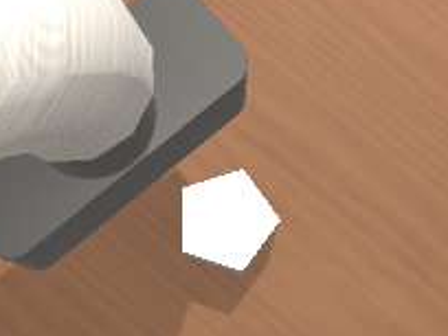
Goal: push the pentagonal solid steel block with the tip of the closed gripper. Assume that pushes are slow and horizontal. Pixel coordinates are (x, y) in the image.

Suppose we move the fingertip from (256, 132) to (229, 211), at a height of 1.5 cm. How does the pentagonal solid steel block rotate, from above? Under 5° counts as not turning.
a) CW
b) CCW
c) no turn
c
